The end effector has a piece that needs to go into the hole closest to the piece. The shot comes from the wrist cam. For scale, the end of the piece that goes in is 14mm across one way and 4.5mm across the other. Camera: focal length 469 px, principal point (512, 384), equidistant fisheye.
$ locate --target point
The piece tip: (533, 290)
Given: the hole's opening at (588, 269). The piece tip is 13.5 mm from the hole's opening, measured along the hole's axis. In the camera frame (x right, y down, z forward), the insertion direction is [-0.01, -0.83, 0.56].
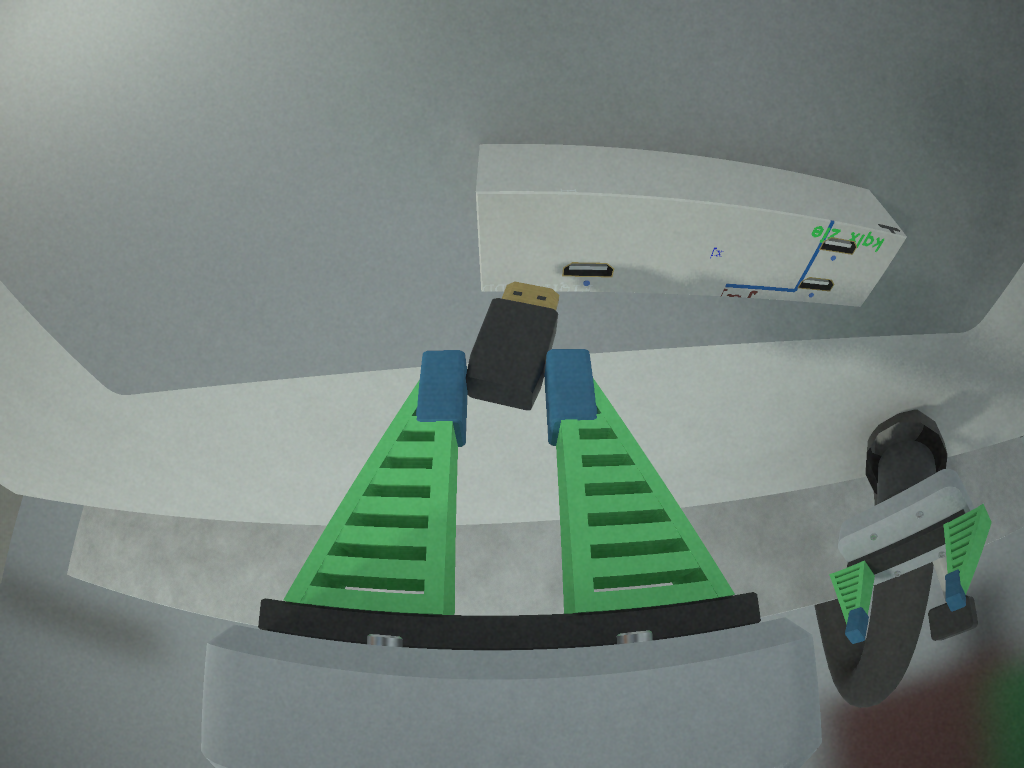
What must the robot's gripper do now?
Tilt the piece's back end 15 degrees right, pivoting on its leading end. Move the piece 15.9 mm right and 7.5 mm away from the camera. Then push it straight in.
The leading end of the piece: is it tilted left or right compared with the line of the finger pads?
Right
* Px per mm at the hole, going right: 3.4
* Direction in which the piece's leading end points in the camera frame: [0.25, -0.81, 0.53]
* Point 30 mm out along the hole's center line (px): (603, 351)
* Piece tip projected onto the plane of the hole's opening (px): (530, 256)
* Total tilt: 16 degrees
